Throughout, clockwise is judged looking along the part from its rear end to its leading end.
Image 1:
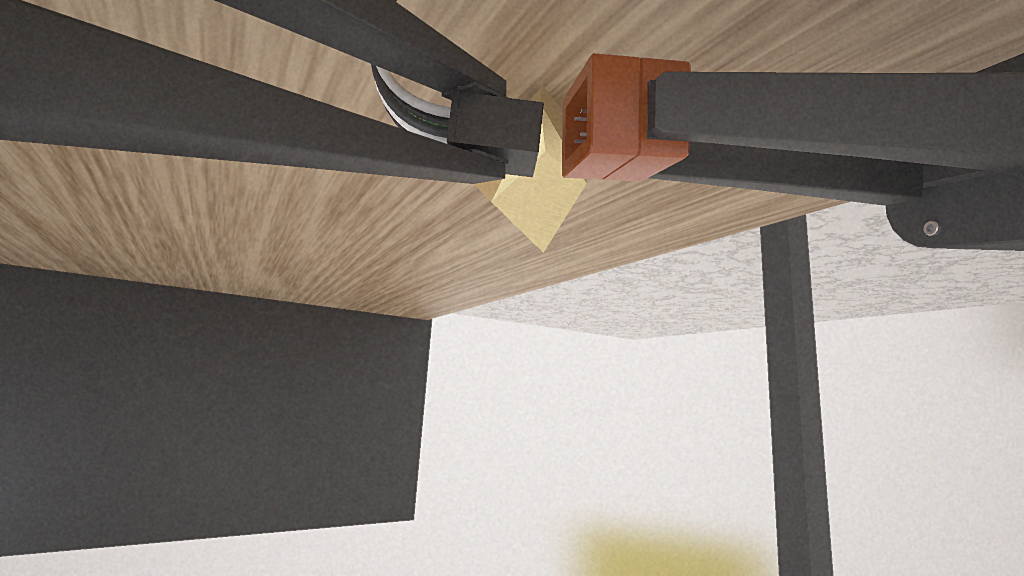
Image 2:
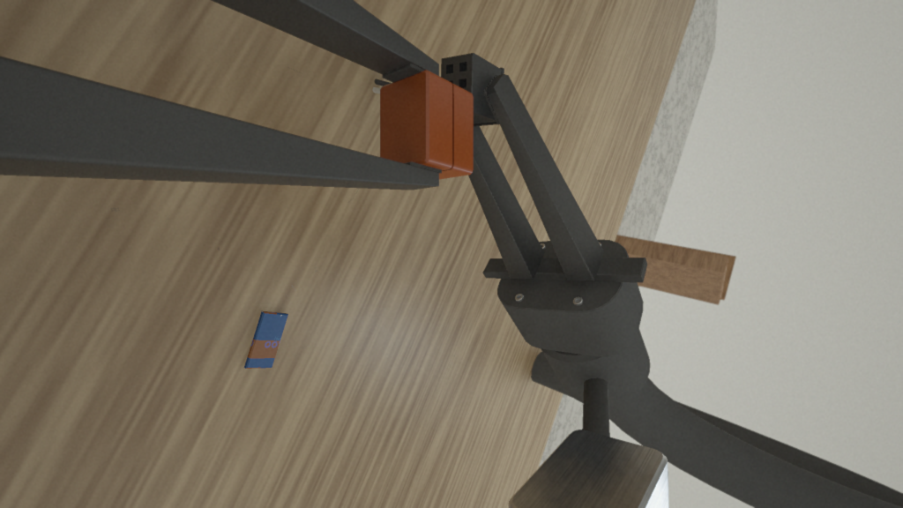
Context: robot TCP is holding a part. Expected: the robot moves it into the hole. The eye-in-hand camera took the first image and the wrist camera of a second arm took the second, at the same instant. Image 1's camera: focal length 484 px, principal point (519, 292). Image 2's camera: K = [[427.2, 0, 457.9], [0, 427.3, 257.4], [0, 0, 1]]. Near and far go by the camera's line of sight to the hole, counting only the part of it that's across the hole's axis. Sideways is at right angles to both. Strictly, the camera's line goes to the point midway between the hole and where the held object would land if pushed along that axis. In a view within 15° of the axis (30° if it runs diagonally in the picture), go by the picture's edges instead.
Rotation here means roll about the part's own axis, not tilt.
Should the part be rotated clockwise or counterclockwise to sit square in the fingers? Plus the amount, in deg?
6.3 degrees clockwise
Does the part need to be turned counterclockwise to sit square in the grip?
No
